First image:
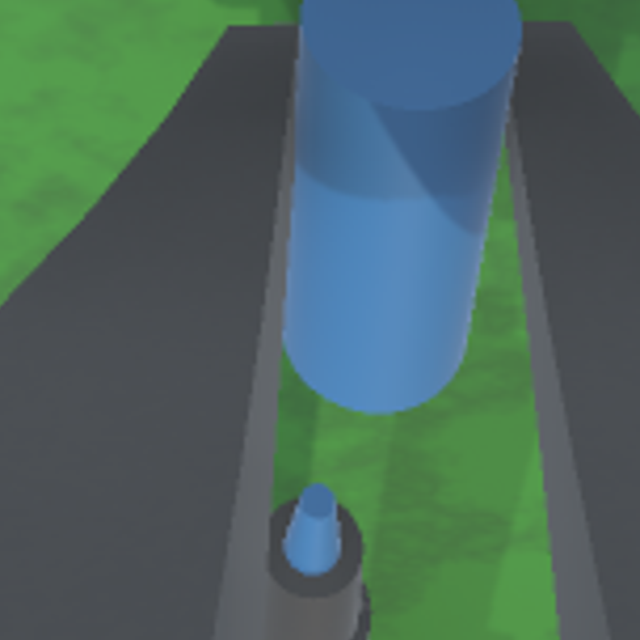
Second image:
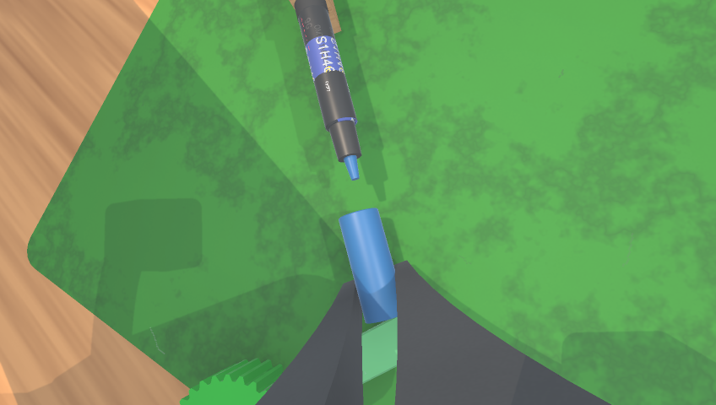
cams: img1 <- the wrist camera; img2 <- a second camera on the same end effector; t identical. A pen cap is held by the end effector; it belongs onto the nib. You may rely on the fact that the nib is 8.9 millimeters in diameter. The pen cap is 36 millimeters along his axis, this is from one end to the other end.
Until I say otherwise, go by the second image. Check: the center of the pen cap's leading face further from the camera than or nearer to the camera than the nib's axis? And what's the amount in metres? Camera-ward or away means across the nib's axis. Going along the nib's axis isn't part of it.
0.0093 m further
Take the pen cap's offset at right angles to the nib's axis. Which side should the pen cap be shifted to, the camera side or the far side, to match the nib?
The camera side, 9.3 mm.
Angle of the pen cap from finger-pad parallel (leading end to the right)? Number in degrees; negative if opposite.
+5
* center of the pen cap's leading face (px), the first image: (373, 327)
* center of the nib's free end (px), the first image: (317, 501)
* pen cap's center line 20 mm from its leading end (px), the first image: (393, 168)
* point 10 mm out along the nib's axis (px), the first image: (325, 436)
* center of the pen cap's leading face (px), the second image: (358, 213)
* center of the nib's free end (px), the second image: (355, 179)
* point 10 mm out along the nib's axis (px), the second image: (363, 208)
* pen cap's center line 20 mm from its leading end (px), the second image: (373, 270)
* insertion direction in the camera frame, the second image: [-0.24, -0.95, 0.19]
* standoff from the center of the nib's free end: 0.0098 m
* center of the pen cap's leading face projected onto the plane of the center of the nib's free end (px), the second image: (351, 187)
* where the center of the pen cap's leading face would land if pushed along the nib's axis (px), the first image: (364, 392)
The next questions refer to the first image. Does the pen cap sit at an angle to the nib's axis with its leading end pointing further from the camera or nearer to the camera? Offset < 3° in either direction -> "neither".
neither
